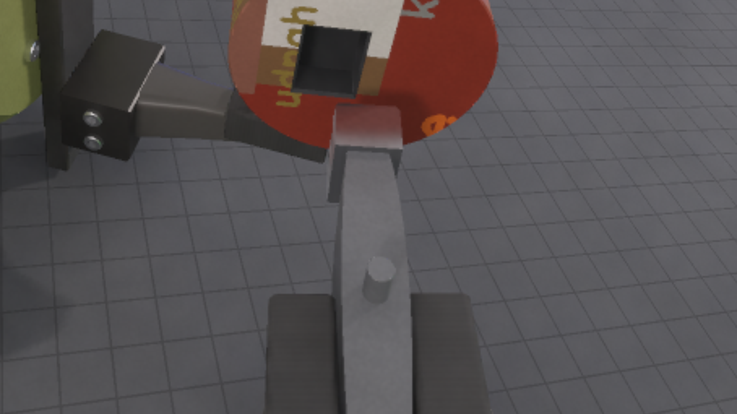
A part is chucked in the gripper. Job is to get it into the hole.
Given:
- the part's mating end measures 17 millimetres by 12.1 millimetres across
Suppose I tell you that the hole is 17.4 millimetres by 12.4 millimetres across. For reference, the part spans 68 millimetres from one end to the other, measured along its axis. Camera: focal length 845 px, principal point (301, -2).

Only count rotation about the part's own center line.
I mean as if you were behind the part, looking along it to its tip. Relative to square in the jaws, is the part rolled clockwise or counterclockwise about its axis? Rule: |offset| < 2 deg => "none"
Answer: Clockwise
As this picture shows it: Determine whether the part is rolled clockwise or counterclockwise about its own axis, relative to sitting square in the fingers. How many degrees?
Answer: 4 deg clockwise
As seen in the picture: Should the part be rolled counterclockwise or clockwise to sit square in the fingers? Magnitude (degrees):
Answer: 4 deg counterclockwise
